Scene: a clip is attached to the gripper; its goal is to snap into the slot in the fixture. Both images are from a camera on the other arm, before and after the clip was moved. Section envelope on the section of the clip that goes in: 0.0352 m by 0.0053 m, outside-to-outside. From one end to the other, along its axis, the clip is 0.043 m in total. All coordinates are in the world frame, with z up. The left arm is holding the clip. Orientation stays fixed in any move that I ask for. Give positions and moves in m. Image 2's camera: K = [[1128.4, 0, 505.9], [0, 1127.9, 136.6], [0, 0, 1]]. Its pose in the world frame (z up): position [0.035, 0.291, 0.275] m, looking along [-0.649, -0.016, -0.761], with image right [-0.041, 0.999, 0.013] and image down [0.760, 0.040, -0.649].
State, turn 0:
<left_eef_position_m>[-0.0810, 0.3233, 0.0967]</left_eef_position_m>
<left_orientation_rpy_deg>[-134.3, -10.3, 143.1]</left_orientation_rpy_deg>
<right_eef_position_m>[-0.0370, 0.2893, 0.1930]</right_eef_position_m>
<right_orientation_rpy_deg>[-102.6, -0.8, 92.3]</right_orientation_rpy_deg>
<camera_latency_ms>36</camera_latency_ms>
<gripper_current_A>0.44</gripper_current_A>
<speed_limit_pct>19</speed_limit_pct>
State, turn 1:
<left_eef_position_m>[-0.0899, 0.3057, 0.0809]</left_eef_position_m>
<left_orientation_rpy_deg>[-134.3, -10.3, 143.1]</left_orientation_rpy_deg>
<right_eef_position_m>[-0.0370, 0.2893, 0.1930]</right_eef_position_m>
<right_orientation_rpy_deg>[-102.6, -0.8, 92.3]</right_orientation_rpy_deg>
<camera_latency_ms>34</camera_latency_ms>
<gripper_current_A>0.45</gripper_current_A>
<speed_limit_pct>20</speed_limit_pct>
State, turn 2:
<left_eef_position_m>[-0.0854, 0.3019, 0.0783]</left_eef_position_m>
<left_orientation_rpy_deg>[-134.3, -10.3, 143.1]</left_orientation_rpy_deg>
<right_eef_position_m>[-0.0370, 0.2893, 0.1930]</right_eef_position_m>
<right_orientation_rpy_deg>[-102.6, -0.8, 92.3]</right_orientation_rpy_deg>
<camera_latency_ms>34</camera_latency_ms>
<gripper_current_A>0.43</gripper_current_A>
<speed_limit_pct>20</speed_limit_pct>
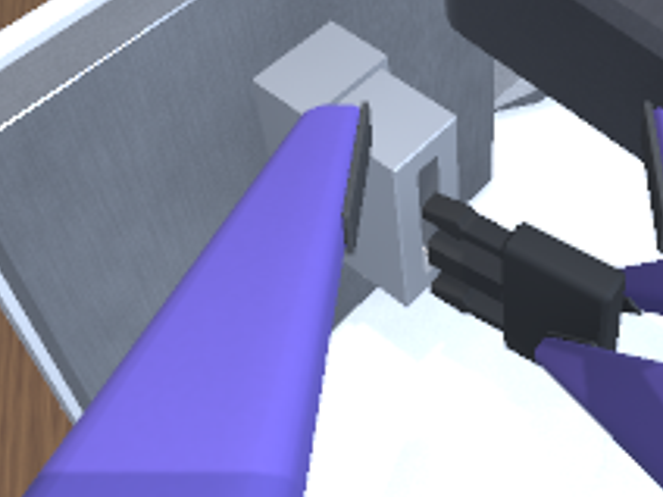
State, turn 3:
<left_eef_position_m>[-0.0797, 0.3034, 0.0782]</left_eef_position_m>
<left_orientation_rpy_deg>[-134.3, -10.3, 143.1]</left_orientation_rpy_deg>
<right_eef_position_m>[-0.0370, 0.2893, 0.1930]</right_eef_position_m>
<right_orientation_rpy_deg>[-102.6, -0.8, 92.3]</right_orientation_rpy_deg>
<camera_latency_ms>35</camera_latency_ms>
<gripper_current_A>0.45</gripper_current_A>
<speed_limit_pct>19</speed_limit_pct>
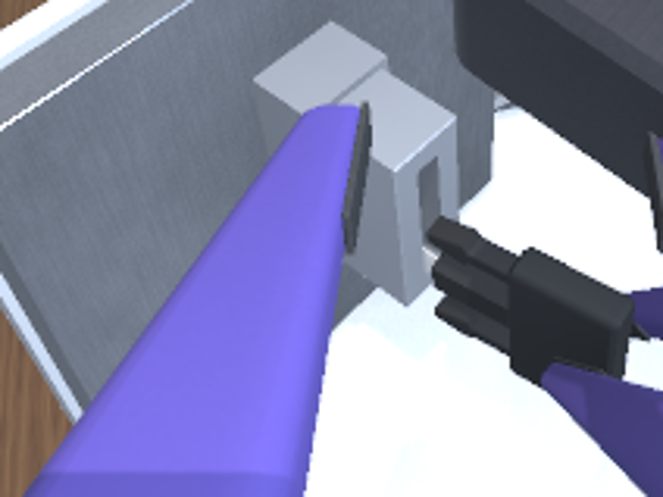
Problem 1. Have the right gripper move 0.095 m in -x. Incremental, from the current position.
[-0.0950, 0.0000, 0.0000]
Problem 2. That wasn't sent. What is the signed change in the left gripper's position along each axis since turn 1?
[0.0102, -0.0023, -0.0027]
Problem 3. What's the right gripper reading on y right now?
0.2893 m
